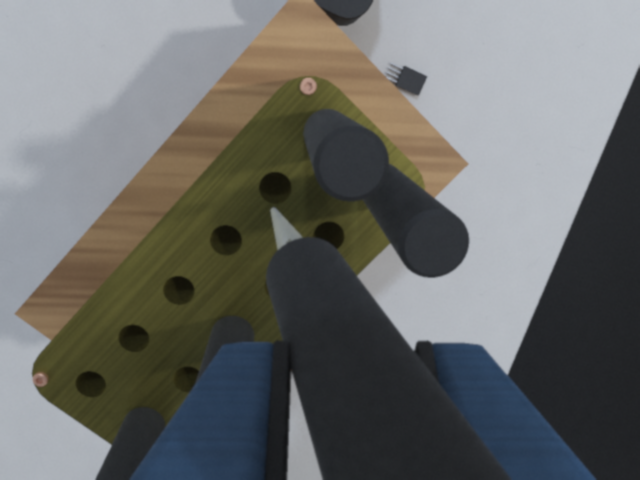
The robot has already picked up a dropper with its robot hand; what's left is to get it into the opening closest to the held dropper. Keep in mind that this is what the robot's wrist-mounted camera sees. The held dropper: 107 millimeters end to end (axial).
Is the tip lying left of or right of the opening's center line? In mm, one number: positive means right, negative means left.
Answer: 0.0
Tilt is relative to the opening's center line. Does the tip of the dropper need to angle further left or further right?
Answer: Further right
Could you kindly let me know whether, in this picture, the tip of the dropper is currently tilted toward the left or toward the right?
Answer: The tip is tilted toward the left.
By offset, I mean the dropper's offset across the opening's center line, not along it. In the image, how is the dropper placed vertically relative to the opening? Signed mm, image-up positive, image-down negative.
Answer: -1.3 mm
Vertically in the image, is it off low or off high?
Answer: Low
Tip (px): [273, 210]
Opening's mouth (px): [275, 187]
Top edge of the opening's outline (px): [275, 171]
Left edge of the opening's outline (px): [259, 188]
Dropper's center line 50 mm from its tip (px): [309, 282]
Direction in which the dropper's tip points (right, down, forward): [-0.20, -0.28, 0.94]
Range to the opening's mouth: 15.6 cm
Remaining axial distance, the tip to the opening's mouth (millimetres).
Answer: Can't tell exactly when looking along the axis: probably 9 to 26 mm. A side view would settle it.
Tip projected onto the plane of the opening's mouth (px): [275, 192]
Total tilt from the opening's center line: 8°
